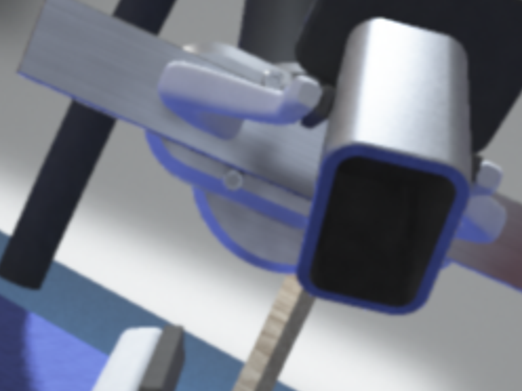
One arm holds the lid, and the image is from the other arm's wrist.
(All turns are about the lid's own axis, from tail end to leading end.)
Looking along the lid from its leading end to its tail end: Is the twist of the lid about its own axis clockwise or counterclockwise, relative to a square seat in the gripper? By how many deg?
counterclockwise, 12°
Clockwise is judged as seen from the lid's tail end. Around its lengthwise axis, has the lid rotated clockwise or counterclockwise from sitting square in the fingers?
clockwise
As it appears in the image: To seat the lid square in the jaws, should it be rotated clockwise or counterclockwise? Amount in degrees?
clockwise, 12°
